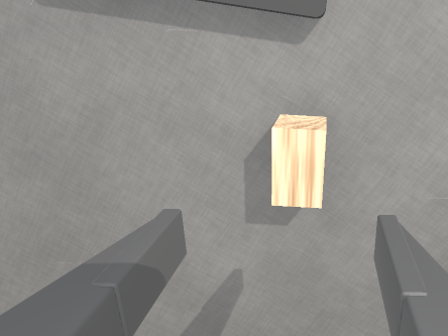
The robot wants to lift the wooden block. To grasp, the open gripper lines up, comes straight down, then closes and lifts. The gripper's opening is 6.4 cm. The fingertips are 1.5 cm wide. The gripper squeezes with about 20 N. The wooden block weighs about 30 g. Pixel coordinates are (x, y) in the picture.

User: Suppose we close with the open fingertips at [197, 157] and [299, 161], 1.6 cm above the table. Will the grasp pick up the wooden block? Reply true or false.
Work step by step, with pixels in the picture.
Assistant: Way in: a finger hits the wooden block at [298, 185].
Answer: false
